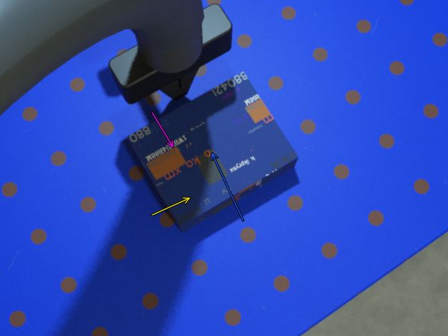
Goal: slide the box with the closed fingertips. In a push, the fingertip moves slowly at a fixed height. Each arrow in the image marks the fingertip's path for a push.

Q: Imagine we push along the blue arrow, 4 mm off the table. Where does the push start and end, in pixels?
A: From [243, 220] to [212, 153]

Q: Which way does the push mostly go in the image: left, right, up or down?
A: up

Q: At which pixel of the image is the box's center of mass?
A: [212, 152]

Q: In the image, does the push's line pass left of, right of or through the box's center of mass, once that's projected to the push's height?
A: Through it

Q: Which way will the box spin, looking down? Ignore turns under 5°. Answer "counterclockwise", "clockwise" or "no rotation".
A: no rotation
